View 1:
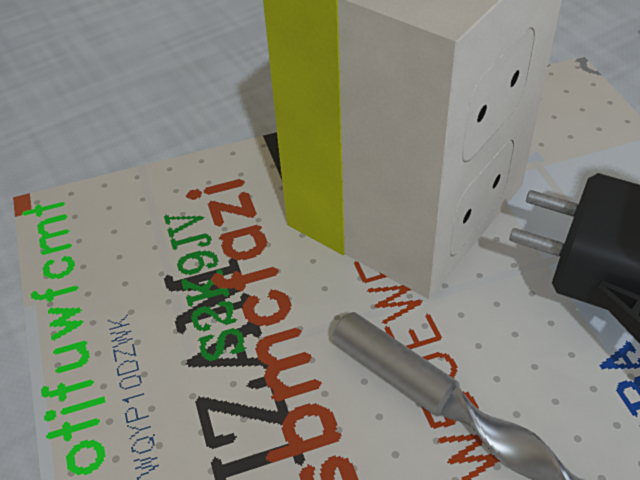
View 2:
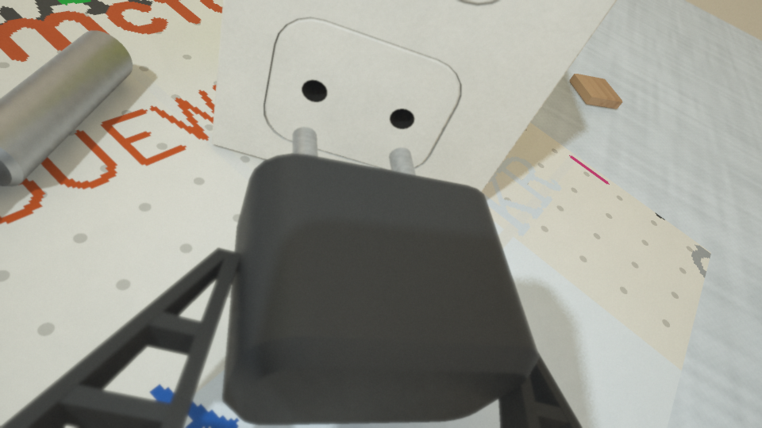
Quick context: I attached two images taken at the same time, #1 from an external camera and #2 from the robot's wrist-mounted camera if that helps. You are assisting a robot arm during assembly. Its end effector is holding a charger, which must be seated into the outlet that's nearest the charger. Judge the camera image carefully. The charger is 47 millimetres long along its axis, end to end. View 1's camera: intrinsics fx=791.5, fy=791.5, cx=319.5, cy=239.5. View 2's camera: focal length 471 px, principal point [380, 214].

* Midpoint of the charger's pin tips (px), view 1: [519, 214]
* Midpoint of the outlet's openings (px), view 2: [359, 105]
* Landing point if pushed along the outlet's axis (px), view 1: [482, 197]
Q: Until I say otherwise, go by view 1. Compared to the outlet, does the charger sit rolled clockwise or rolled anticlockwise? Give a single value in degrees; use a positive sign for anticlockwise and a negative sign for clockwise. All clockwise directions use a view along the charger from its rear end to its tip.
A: -3.3
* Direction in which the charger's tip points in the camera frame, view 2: [-0.12, -0.78, 0.61]
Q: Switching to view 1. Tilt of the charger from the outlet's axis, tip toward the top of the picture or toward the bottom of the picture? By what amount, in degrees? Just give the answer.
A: 7.9° down
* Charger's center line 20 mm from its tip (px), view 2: [364, 229]
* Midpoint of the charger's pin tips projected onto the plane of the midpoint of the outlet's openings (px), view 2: [360, 104]
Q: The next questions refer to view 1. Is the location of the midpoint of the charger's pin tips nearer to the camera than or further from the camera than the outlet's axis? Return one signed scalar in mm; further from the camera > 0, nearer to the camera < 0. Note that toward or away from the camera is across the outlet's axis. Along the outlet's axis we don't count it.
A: 0
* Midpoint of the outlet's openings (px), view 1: [482, 198]
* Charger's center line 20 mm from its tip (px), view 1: [582, 233]
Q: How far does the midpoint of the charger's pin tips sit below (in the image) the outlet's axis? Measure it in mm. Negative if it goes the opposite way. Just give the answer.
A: 0
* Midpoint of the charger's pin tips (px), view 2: [353, 144]
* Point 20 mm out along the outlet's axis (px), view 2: [348, 169]
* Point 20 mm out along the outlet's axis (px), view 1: [538, 224]
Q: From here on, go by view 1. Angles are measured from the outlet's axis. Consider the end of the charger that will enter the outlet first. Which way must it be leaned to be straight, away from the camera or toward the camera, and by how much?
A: Away from the camera, 8.6°
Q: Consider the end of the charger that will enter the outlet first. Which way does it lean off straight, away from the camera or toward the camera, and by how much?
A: Toward the camera, 8.6°
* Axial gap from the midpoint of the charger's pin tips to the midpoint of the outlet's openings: 13 mm
